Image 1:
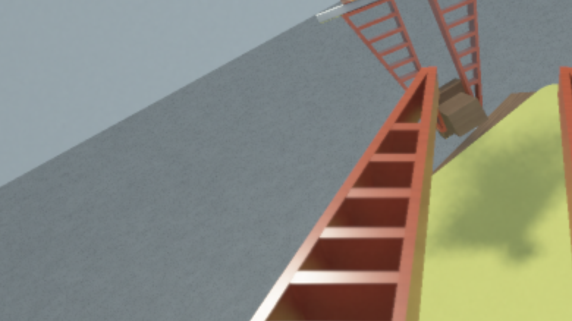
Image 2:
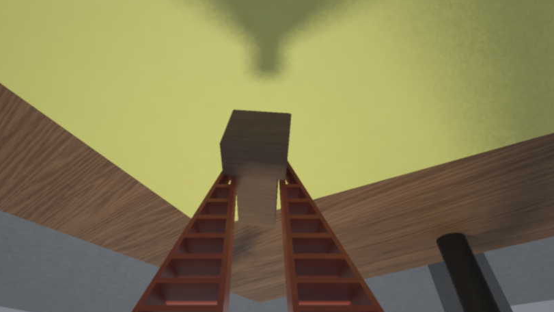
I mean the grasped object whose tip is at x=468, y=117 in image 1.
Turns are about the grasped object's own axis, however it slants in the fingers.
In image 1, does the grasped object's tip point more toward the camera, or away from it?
Toward
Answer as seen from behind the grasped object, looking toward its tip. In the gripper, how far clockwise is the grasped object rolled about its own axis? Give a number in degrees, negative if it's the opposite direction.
+8
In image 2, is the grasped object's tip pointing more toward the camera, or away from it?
Away
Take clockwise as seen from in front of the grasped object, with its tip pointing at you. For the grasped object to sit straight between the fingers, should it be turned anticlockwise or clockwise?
Clockwise
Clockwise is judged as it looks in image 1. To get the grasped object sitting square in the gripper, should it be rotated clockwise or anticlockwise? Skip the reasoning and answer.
Clockwise
